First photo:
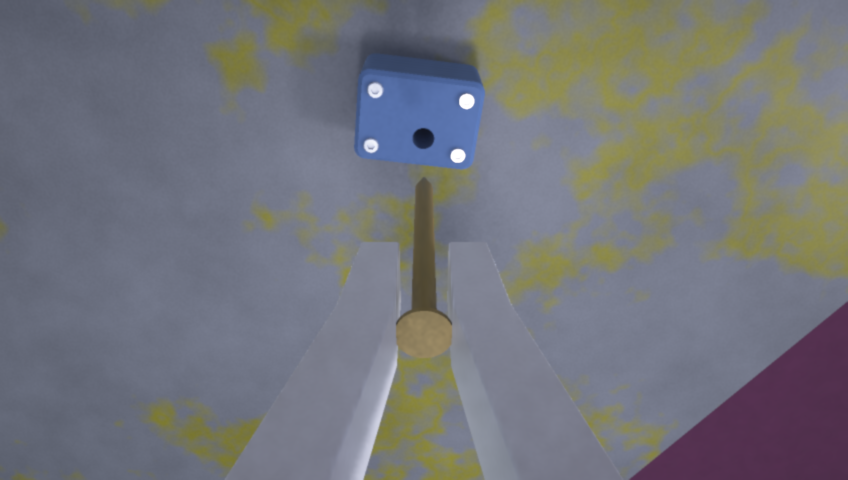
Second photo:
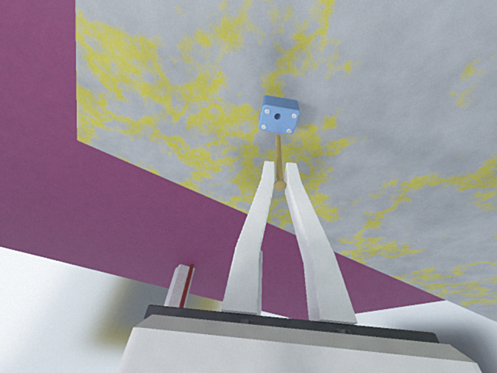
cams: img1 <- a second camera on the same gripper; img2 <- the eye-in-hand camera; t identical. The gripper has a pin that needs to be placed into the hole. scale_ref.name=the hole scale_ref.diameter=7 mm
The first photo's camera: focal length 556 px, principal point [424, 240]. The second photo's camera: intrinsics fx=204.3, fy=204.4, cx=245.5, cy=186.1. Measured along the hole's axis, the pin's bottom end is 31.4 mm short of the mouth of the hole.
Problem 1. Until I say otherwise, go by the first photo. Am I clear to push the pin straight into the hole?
Yes. It's lined up and straight, so push it straight in.
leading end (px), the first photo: [424, 178]
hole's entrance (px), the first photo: [423, 138]
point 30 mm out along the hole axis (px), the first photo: [423, 176]
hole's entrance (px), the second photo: [277, 116]
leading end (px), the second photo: [278, 133]
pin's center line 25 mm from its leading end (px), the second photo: [278, 150]
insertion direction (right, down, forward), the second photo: [0.08, -0.74, 0.67]
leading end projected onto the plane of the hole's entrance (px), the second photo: [277, 116]
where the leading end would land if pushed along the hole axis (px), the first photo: [424, 138]
